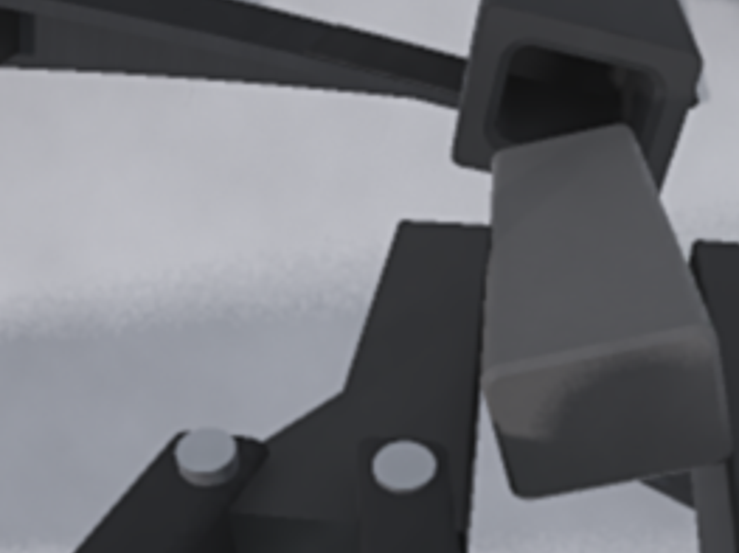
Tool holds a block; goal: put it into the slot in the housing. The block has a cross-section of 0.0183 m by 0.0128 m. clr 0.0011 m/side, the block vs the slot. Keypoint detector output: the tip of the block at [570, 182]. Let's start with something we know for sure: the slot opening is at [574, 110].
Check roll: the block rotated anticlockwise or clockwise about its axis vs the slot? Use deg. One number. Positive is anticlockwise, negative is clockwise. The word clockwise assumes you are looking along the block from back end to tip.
27
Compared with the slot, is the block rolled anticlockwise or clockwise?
anticlockwise
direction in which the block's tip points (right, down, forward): [0.07, -0.46, 0.88]
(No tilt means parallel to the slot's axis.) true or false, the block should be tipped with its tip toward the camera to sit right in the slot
true
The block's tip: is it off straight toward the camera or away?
Away, by 9°.
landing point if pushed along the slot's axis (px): [568, 141]
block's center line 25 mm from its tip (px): [583, 252]
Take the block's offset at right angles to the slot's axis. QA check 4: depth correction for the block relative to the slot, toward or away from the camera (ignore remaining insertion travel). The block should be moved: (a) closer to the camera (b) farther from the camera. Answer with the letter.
a
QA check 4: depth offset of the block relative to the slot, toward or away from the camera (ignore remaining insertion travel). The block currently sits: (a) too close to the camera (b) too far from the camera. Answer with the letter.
b
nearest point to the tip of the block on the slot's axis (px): [577, 149]
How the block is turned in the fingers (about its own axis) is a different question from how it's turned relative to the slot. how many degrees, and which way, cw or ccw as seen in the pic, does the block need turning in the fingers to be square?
17° cw
